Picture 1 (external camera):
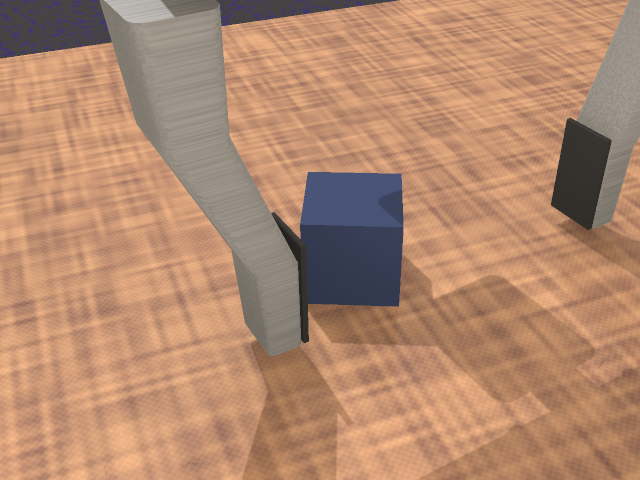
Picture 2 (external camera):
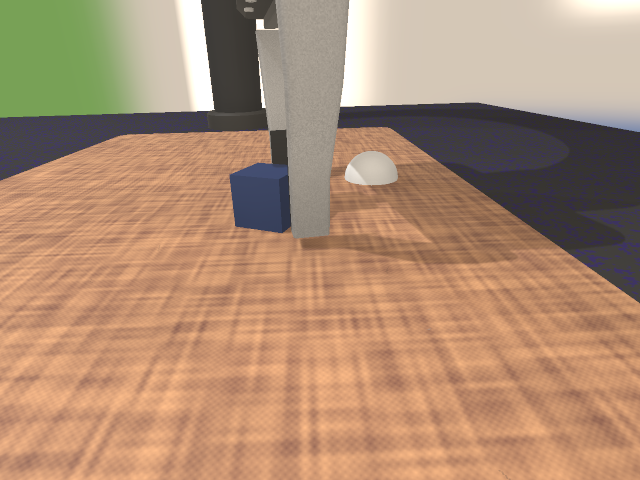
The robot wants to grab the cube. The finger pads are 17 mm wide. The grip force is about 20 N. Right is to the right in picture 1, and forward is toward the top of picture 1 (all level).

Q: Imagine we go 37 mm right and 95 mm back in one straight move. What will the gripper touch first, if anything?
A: The dome
